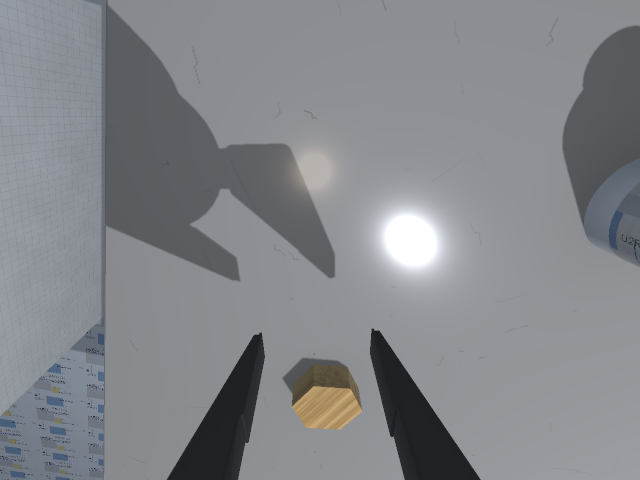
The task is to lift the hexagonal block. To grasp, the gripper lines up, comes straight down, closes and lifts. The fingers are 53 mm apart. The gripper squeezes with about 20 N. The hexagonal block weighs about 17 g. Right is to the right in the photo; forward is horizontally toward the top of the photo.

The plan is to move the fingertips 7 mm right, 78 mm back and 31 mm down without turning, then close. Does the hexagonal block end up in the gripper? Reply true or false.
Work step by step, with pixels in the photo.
Open fingertips: [289, 395] and [363, 392]
Their height above the table: 11 mm
Way in: clear.
The fingers overlap it by 7 mm from their tips.
Width at the pads: 47 mm
Once gripped, the pads press on it about 10° from head-on.
Weight: about 17 g
Center of mass: [326, 397], 6 mm horizontally from the middle of where it's gripped
The pads can hold that.
Answer: true
